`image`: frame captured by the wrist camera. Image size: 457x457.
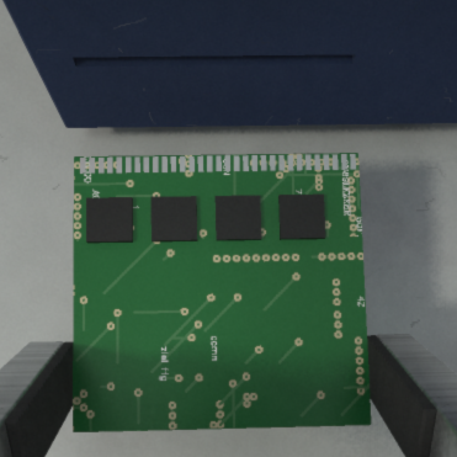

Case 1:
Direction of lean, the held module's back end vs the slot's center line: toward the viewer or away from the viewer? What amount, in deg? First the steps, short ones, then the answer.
If it were straight, the held module would be seen about 59° from end-on
It's seen about 63° from end-on
Its back end leans 63 - 59 = 4° away from the viewer, so its leading end points toward the viewer
Final answer: away, 4°
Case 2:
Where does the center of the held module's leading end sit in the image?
[216, 156]
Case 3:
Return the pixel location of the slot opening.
[215, 60]
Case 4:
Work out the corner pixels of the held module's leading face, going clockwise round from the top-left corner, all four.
[78, 156], [353, 152], [351, 155], [80, 159]
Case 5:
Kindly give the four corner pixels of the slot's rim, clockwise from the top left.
[72, 57], [355, 54], [352, 64], [76, 66]
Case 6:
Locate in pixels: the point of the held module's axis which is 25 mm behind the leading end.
[219, 265]
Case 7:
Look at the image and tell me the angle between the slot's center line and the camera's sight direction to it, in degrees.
50°
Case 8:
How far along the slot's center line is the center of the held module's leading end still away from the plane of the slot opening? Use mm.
23.8 mm
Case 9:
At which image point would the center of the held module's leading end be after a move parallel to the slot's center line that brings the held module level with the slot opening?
[214, 60]
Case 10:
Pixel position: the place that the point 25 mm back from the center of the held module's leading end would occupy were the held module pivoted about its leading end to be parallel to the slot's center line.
[219, 262]
